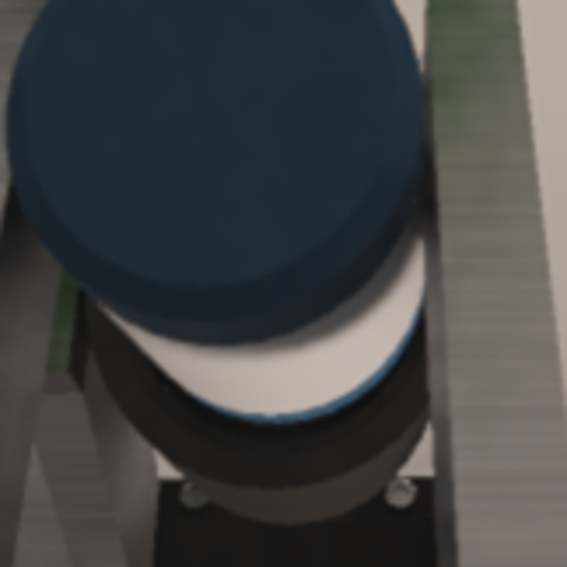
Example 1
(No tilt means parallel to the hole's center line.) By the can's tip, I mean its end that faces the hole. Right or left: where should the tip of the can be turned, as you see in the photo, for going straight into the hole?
left

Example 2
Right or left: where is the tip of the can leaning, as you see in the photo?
right

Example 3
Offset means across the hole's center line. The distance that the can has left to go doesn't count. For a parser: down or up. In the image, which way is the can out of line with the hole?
down

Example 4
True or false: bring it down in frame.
False

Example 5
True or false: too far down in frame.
True

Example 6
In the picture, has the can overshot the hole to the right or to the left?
It has overshot to the right.
